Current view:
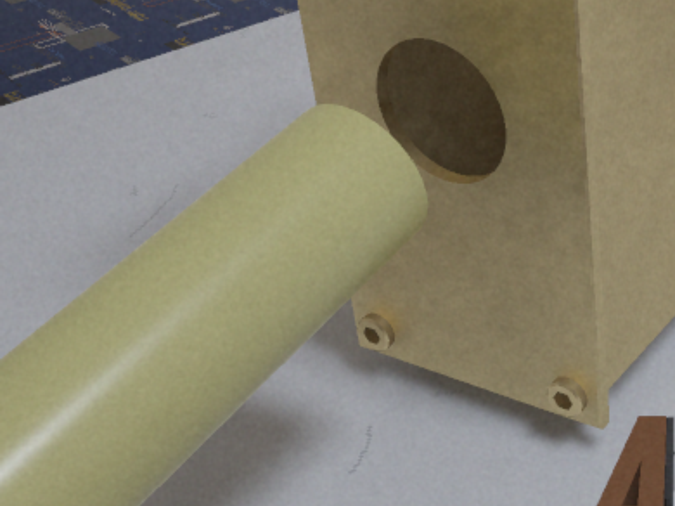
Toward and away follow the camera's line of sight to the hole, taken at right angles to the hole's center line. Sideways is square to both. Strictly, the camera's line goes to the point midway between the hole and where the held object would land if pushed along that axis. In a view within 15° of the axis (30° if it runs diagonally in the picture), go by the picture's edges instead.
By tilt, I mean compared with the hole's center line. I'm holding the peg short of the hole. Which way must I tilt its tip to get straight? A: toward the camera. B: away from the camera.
B
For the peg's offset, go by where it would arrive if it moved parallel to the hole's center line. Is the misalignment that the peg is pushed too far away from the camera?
Yes
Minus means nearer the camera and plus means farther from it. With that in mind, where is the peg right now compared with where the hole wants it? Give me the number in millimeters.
+4.9 mm
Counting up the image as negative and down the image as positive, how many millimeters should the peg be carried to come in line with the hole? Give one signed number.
-0.7 mm
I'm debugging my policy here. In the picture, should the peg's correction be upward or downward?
Upward
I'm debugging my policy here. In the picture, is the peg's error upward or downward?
Downward
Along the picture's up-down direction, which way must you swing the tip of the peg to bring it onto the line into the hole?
Downward
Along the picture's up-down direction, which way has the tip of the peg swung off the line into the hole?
Upward
